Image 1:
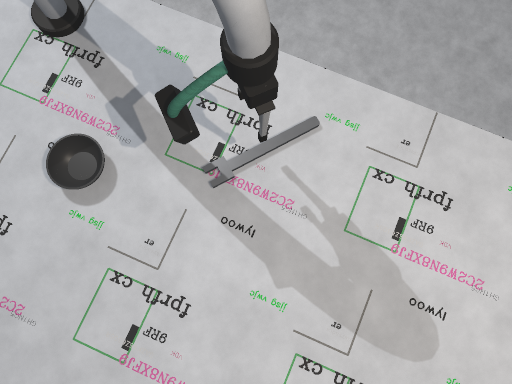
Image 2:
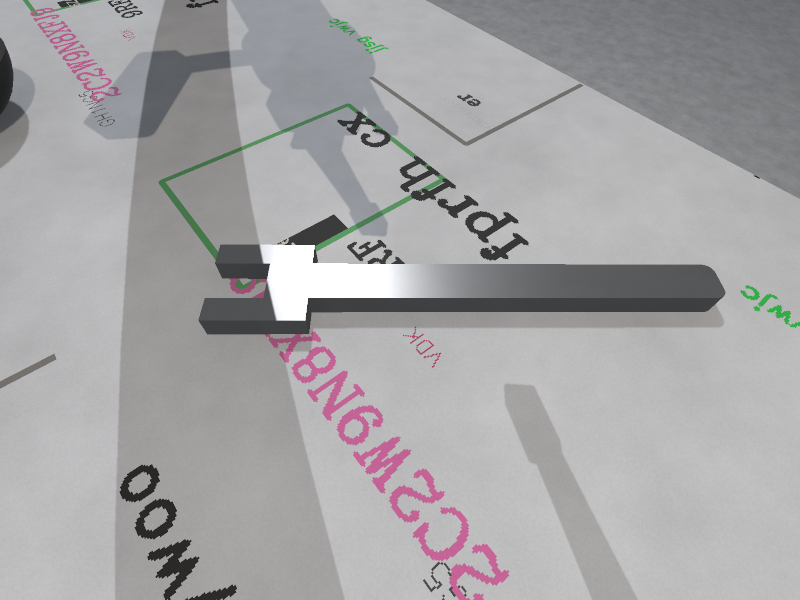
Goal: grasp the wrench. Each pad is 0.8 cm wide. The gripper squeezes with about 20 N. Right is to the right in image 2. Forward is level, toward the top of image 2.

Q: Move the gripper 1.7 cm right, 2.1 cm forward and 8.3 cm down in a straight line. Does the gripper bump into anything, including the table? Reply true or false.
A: false
